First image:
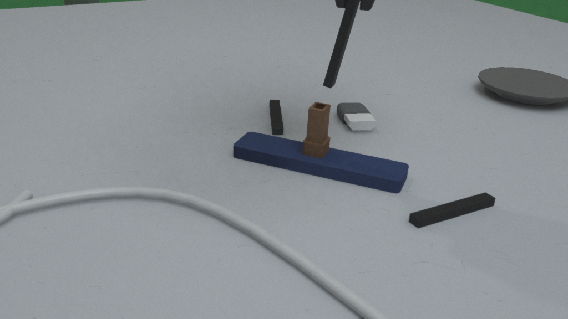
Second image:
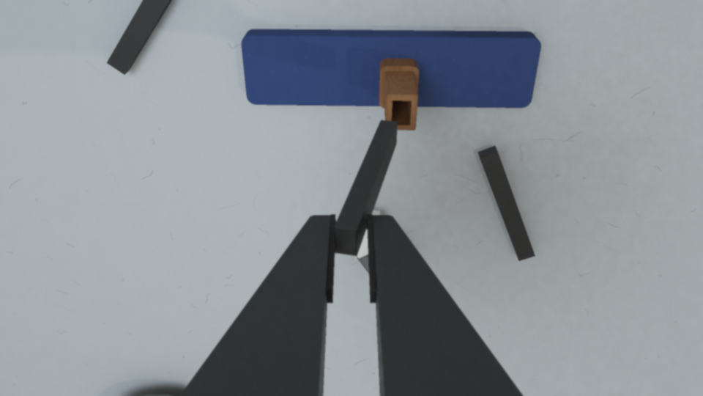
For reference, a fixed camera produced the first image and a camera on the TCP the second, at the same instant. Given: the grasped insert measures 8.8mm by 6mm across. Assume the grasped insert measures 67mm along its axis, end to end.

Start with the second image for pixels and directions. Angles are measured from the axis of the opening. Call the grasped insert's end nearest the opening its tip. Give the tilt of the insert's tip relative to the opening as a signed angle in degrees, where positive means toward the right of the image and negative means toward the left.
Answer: +11°
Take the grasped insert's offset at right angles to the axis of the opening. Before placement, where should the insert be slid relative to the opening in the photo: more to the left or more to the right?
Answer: It should be slid more to the right.
